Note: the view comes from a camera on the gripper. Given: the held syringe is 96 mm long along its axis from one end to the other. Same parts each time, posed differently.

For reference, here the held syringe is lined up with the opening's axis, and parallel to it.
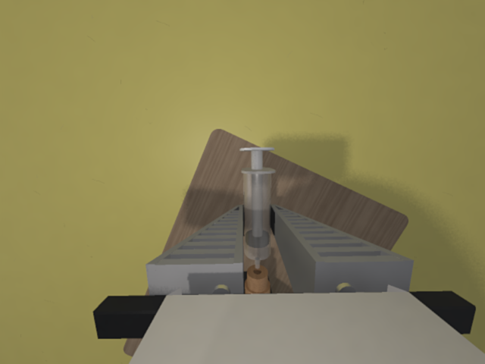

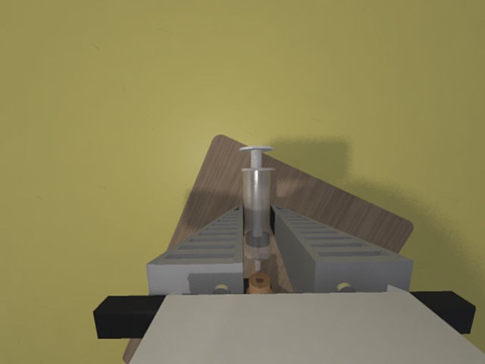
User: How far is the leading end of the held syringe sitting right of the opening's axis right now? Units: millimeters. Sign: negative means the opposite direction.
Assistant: -1.3
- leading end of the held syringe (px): (257, 269)
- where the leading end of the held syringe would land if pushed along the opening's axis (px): (258, 279)
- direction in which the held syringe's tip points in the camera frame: [0.02, 1.00, 0.08]
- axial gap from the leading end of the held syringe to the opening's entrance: 9.3 mm

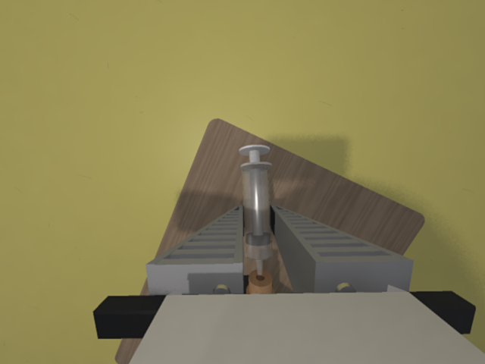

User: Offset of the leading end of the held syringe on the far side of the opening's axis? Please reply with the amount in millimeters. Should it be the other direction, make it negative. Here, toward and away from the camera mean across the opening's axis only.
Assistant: 2.8

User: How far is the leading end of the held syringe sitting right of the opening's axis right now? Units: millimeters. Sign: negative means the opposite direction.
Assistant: -0.4
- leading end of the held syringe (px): (259, 273)
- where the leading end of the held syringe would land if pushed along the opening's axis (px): (259, 274)
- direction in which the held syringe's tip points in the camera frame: [0.03, 0.99, -0.11]
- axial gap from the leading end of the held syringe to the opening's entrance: 0.7 mm

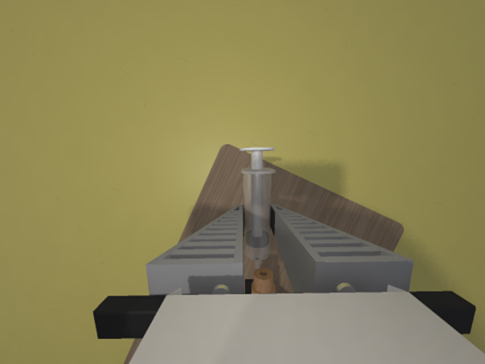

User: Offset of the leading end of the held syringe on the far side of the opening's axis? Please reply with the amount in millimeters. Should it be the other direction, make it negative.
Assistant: -9.0

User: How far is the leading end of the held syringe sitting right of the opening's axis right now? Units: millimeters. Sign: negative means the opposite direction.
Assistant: -5.0
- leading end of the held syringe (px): (257, 267)
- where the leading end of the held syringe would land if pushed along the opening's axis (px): (257, 279)
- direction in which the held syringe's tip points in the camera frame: [0.02, 0.99, 0.15]
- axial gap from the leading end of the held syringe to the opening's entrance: 10.9 mm

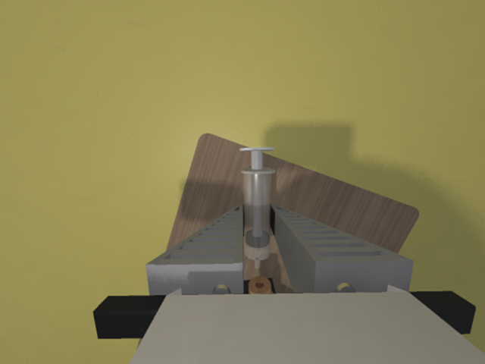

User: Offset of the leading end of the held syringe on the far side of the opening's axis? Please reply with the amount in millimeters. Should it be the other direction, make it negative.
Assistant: 10.2

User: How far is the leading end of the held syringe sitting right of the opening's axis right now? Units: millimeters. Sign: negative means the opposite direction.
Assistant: -0.3
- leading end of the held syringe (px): (257, 267)
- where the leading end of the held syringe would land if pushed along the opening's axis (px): (258, 274)
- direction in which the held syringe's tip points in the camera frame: [0.02, 0.99, 0.15]
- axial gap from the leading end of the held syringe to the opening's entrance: 7.2 mm

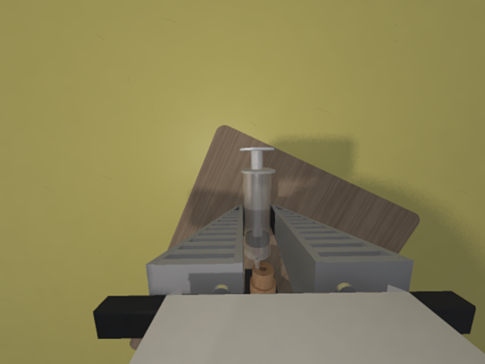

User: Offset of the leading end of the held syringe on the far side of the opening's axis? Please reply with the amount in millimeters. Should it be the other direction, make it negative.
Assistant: 0.4

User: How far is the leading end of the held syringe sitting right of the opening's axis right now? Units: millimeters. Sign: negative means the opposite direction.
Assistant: -4.5
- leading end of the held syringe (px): (257, 267)
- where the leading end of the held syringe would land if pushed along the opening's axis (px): (257, 267)
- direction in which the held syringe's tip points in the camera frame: [0.02, 0.99, 0.15]
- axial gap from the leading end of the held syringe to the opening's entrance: 0.6 mm

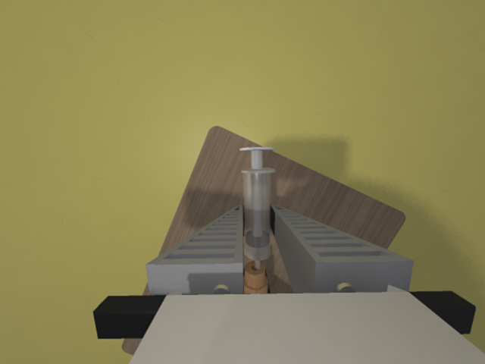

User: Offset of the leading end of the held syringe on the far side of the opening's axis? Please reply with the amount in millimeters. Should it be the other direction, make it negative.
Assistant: -1.3

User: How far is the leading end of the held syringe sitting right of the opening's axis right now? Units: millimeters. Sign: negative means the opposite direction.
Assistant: 2.2
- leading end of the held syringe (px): (257, 267)
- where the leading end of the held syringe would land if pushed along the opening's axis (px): (257, 268)
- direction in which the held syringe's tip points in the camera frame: [0.02, 0.99, 0.14]
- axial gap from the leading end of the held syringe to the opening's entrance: 1.1 mm

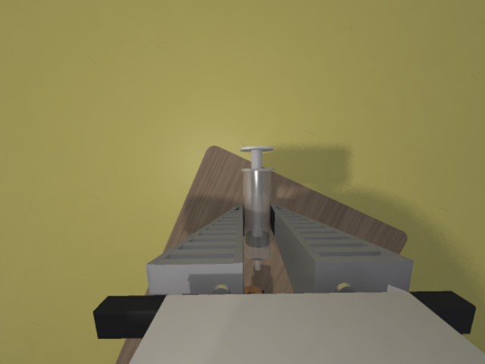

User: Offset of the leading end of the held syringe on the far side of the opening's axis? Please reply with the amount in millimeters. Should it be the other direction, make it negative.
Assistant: 4.0

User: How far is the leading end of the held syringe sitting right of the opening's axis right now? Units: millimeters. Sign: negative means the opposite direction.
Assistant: 5.1
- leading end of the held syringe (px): (257, 268)
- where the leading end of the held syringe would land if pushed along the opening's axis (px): (257, 289)
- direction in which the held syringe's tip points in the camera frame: [0.02, 1.00, 0.09]
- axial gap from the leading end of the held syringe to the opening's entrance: 18.1 mm
